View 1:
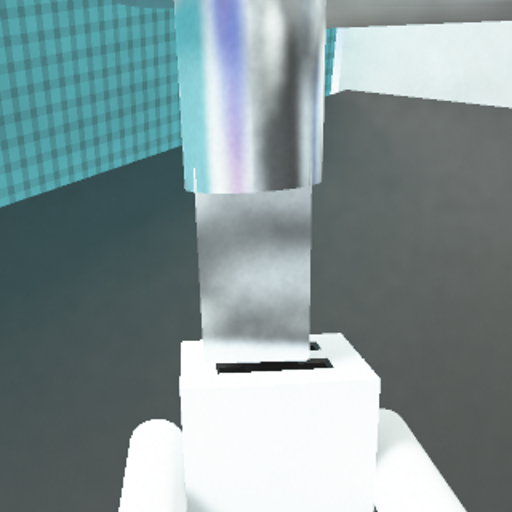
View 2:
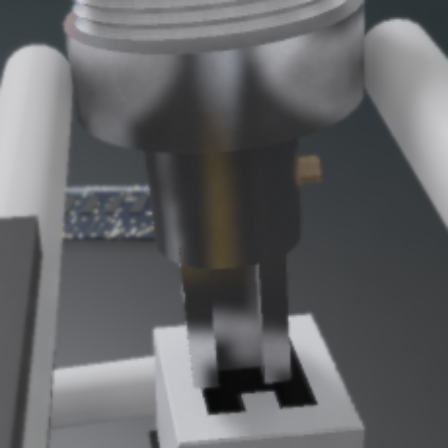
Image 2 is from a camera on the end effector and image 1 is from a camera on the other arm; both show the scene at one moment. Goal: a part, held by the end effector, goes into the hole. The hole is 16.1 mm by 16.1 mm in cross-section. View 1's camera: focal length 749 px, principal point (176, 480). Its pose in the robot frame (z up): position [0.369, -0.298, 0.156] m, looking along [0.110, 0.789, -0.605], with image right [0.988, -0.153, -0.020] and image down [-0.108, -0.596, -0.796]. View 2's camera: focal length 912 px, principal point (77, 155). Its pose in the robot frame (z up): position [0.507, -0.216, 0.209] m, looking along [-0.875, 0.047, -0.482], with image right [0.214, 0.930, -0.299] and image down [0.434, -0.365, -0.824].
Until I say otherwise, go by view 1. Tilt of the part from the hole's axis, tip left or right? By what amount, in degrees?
0 deg
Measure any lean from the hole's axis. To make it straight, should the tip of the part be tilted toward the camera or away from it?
The tip should be tilted 4° toward the camera.
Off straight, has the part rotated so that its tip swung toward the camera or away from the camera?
Away from the camera
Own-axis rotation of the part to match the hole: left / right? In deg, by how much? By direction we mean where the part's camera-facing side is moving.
5 deg right
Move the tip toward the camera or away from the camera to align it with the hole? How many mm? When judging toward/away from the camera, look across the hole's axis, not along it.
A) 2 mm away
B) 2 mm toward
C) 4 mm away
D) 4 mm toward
A
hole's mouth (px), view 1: (269, 356)
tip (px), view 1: (256, 346)
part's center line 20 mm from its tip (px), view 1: (253, 210)
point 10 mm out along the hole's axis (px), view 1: (269, 291)
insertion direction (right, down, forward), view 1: [0.06, 0.92, 0.40]
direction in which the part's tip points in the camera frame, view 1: [0.07, 0.89, 0.46]
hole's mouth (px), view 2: (250, 373)
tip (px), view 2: (236, 355)
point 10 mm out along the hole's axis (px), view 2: (251, 323)
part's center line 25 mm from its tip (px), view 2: (226, 225)
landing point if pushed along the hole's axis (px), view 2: (235, 365)
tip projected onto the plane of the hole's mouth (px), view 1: (256, 360)
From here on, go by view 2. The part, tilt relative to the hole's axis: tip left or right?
right
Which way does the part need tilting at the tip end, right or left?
Left
